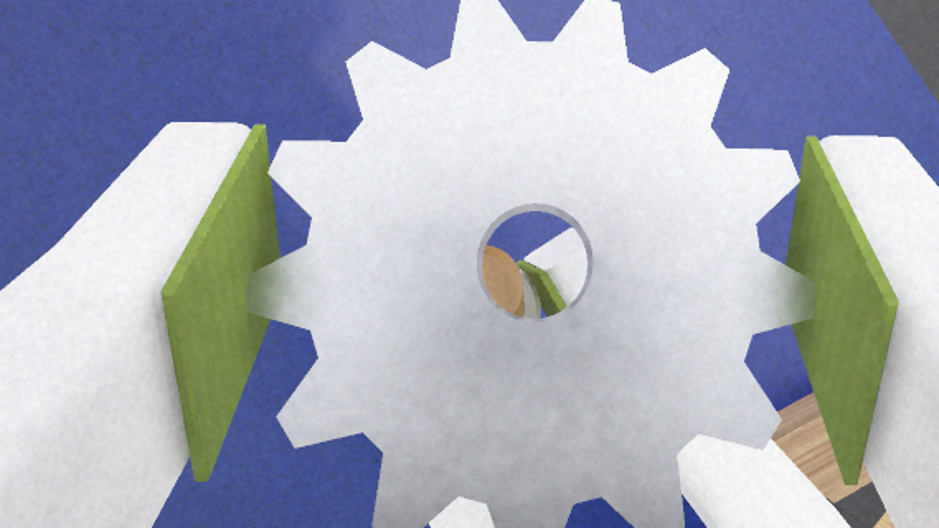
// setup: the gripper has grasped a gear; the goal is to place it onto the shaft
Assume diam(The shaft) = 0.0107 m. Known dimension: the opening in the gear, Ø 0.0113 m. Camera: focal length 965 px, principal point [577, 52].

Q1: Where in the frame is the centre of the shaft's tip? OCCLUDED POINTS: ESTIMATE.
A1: [479, 285]

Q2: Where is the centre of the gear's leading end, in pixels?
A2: [534, 264]

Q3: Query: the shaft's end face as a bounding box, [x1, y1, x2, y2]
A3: [448, 253, 510, 317]

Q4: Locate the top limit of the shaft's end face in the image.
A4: [480, 253]

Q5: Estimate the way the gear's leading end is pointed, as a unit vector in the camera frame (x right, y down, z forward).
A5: [-0.05, 0.23, 0.97]

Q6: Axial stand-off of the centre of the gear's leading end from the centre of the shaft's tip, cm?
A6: Can't tell exactly when looking along the axis: probably 1.00 to 2.30 cm. A side view would settle it.

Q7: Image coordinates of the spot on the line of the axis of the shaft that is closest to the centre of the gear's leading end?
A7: [470, 256]

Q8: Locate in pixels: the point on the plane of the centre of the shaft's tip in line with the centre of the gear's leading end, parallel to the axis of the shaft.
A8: [535, 291]

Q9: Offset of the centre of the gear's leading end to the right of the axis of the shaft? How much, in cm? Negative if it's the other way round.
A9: 0.69

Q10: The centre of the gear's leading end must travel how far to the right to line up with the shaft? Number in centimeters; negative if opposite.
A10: -0.69

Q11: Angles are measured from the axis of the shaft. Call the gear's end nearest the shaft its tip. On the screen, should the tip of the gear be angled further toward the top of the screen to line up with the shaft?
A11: No

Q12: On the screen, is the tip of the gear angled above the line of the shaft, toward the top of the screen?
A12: Yes

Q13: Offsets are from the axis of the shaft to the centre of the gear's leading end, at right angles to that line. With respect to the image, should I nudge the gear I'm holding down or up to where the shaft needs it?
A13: up

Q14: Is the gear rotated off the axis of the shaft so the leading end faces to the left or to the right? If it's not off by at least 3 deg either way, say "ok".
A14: ok

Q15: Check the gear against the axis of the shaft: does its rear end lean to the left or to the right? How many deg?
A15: right, 1 deg

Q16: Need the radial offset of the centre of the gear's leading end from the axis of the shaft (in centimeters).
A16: 0.70 cm
